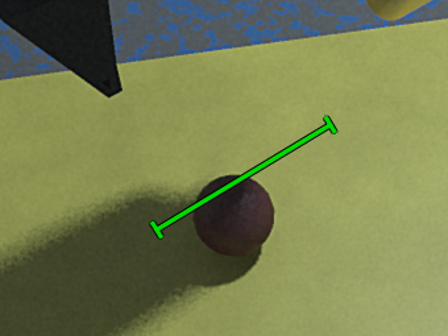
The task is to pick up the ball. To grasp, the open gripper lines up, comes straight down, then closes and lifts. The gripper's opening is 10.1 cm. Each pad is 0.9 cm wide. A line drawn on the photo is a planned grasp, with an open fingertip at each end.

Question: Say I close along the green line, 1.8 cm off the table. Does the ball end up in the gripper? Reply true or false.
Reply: false
